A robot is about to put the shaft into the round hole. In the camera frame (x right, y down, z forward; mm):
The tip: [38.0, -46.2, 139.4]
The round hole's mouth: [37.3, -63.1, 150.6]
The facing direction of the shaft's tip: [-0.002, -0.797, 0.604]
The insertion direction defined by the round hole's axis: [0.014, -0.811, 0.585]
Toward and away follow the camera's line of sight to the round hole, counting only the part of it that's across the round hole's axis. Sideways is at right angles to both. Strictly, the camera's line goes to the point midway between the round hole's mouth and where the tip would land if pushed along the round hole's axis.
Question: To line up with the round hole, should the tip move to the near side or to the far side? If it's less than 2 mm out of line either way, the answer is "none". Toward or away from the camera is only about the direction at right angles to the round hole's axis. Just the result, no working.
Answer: none
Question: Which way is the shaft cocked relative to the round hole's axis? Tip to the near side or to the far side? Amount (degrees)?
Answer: 1 degree to the far side
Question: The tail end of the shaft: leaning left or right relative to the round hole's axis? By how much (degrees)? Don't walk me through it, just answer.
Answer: 1 degree right
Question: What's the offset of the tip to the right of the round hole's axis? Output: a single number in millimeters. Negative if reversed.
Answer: +1
